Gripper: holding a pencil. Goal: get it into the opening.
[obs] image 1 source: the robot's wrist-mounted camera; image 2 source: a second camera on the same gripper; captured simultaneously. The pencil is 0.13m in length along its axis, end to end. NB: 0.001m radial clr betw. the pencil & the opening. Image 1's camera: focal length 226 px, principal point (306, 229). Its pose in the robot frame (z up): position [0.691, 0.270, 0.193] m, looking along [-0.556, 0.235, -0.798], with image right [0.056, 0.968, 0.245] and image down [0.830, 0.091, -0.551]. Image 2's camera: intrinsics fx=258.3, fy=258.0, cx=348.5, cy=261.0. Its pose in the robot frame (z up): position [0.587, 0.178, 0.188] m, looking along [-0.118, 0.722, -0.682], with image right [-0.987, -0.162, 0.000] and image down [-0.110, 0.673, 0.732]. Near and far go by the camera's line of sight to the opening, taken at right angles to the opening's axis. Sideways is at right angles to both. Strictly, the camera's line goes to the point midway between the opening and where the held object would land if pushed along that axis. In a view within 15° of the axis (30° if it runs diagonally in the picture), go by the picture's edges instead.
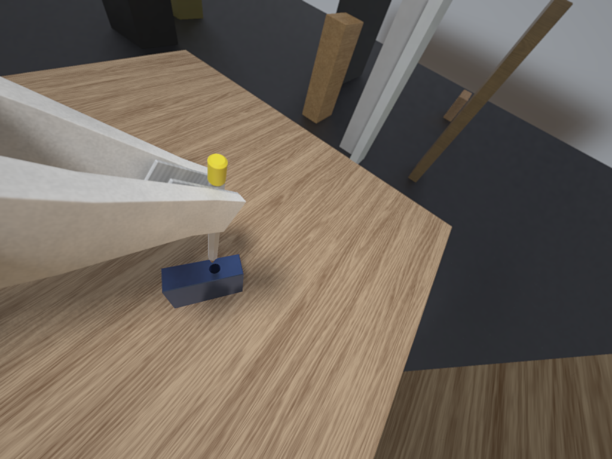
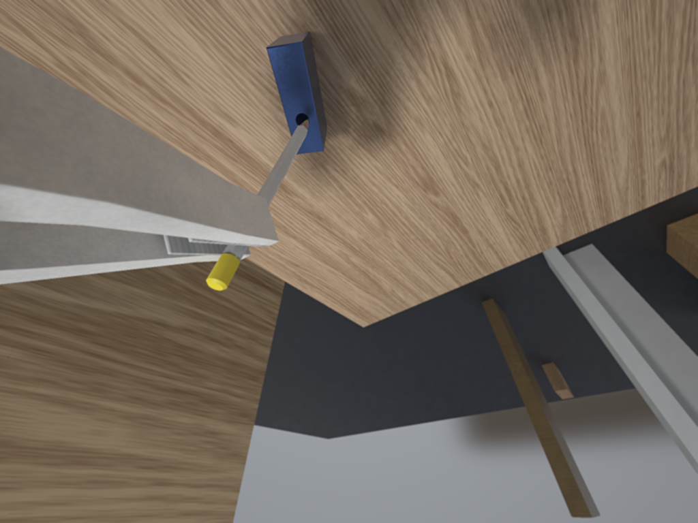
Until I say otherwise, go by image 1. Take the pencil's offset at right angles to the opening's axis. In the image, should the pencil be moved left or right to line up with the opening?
Right
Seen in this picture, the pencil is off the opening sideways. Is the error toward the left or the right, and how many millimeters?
Toward the left, 1.1 mm
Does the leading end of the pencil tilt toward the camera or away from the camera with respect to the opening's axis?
away
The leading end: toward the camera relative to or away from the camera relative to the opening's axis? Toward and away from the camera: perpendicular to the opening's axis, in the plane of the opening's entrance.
away
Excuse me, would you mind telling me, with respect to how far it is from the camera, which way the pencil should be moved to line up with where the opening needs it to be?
Nearer the camera
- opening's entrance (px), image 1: (214, 268)
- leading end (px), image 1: (212, 262)
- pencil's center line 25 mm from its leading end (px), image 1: (212, 252)
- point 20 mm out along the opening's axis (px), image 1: (212, 258)
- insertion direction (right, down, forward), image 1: [-0.25, 0.55, 0.80]
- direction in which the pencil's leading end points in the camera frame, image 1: [-0.36, 0.42, 0.83]
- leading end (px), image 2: (308, 119)
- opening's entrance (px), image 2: (302, 120)
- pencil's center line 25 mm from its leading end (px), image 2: (298, 137)
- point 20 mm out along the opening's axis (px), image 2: (298, 132)
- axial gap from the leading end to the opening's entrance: 2.5 mm
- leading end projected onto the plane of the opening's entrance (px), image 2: (309, 117)
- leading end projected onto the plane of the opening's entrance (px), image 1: (212, 263)
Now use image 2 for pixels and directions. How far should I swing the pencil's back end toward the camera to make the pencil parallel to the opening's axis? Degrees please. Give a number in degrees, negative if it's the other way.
+9
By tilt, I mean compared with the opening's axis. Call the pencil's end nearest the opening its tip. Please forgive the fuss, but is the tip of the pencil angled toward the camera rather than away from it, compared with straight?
Yes
